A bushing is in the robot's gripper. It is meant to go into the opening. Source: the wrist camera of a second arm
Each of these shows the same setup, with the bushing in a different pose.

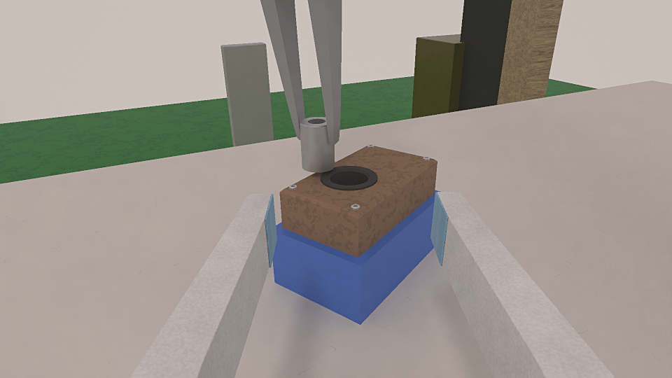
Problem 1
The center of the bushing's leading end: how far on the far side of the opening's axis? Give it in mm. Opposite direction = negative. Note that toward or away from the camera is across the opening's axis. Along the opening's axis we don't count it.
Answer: 9.4
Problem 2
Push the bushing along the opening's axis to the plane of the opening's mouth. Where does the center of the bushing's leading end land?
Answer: (318, 171)
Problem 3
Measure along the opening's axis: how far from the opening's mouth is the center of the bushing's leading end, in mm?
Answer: 3.2 mm

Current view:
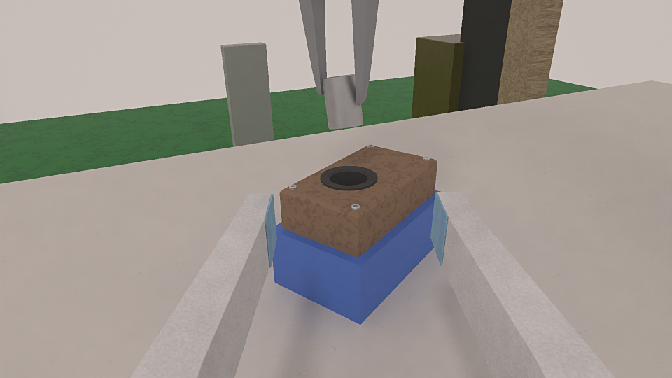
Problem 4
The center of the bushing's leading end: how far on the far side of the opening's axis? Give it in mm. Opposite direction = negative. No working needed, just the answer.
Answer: 5.0
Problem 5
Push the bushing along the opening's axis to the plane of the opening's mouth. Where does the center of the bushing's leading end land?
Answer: (346, 173)
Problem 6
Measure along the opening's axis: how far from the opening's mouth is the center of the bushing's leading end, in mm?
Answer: 29.2 mm

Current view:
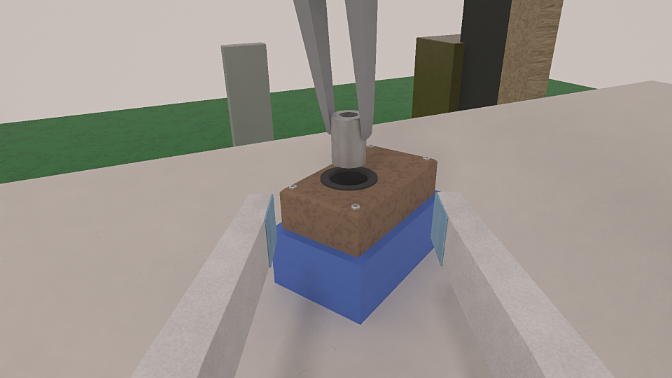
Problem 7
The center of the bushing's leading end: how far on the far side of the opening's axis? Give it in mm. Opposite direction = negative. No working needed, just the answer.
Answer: 0.0
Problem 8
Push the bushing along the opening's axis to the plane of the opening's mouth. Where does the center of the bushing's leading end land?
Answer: (348, 176)
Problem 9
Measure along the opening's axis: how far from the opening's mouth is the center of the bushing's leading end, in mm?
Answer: 9.5 mm

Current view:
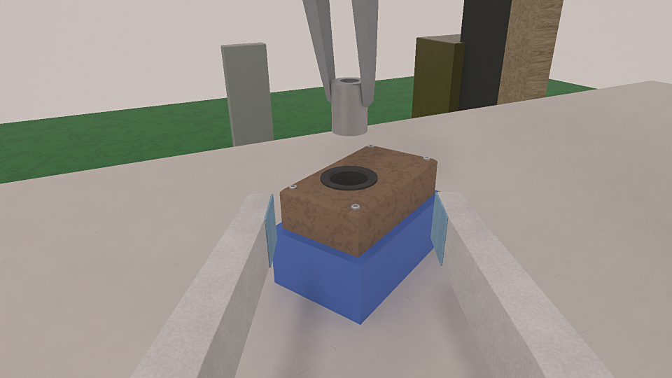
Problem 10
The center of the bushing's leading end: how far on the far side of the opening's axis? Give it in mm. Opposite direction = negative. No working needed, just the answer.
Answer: 0.7
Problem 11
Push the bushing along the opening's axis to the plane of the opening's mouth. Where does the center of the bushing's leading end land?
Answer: (349, 176)
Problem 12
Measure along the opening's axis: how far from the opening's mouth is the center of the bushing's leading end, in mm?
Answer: 27.9 mm

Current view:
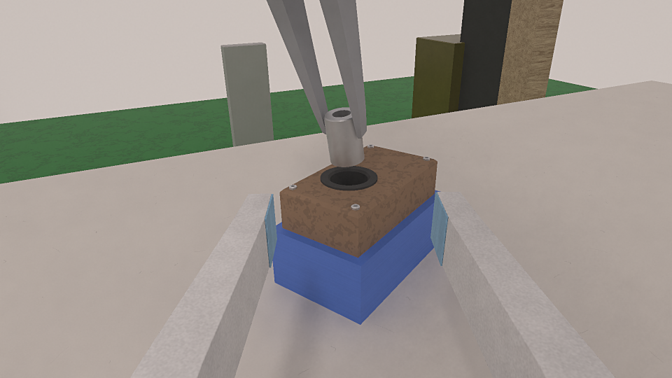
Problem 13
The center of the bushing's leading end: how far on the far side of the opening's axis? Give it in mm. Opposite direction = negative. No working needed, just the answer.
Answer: 0.6
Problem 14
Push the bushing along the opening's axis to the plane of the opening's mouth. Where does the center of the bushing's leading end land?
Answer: (347, 176)
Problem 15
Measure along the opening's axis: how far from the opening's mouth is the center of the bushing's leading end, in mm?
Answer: 10.9 mm

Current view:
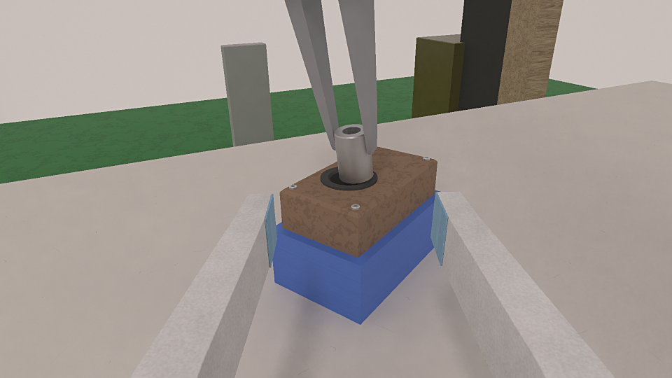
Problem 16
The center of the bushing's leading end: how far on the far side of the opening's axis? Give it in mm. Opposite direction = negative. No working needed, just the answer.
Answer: -2.5
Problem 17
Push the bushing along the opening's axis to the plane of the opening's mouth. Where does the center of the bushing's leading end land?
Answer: (356, 178)
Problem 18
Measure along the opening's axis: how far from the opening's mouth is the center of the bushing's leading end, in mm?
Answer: 1.9 mm
